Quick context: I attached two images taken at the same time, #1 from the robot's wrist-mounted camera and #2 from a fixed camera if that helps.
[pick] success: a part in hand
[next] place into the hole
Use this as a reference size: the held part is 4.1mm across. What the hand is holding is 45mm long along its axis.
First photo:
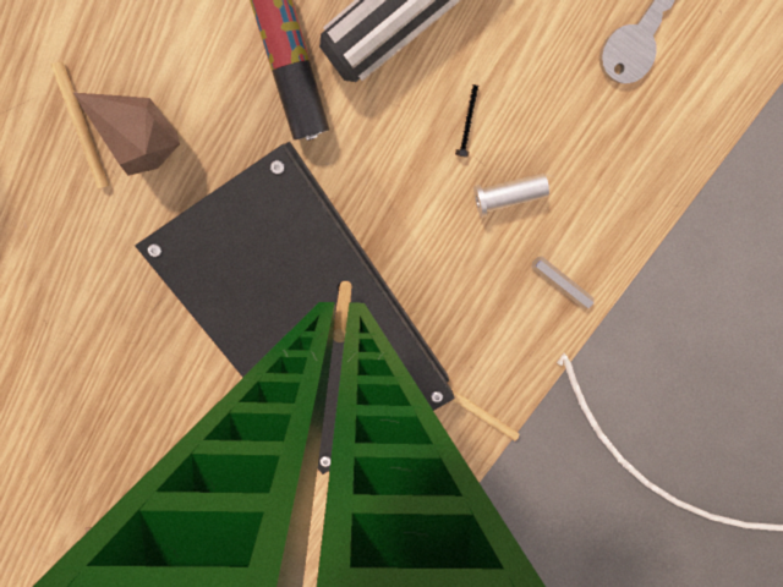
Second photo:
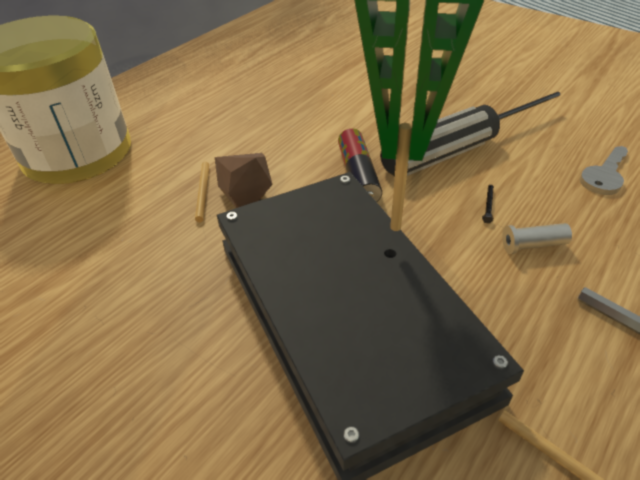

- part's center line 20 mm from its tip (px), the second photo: [399, 186]
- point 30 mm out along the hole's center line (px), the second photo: [395, 194]
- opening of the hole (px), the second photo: [390, 253]
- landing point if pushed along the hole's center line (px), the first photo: [346, 277]
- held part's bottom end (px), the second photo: [395, 227]
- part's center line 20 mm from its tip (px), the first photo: [343, 305]
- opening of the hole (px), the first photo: [343, 288]
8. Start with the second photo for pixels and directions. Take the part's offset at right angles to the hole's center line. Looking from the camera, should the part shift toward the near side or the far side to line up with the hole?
Near side
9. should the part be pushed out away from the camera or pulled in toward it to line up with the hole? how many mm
pulled in toward the camera, 4.0 mm
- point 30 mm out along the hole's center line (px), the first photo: [339, 316]
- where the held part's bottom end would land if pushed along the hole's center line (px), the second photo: [393, 246]
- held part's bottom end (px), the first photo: [345, 286]
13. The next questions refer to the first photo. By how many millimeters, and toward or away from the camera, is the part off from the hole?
4.1 mm toward the camera.
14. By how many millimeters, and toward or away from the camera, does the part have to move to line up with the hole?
4.1 mm away from the camera.
